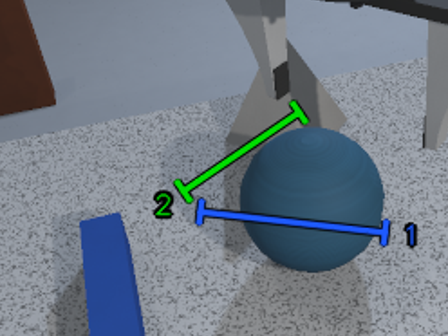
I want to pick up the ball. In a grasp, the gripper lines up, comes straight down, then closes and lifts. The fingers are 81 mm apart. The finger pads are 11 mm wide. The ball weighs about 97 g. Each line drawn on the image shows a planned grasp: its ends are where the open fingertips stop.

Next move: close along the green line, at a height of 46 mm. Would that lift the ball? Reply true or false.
false
